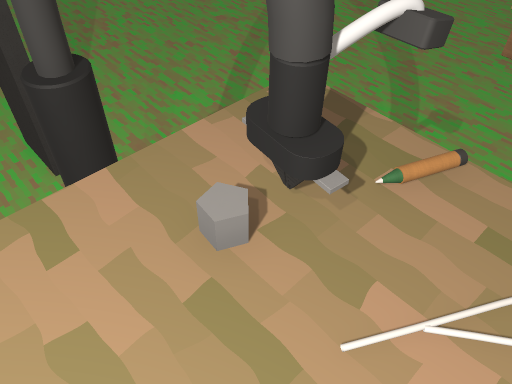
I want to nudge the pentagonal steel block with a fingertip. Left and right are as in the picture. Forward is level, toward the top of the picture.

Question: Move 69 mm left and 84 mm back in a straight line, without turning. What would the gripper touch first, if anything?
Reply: The pentagonal steel block
